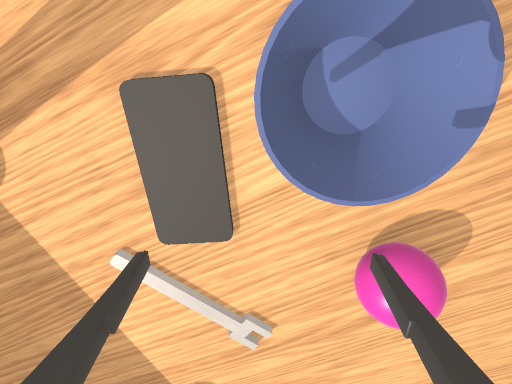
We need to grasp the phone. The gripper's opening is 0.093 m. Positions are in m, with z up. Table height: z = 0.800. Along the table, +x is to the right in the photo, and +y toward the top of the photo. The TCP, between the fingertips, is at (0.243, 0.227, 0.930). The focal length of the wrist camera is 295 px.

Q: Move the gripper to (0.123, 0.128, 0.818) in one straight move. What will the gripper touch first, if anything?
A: Nothing

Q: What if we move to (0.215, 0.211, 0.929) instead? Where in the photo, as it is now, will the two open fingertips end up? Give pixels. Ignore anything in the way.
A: (94, 283) and (301, 286)

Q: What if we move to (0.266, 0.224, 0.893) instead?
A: (217, 218) and (391, 219)

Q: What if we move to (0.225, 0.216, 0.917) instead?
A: (125, 258) and (320, 260)

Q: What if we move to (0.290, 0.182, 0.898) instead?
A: (260, 285) and (420, 287)
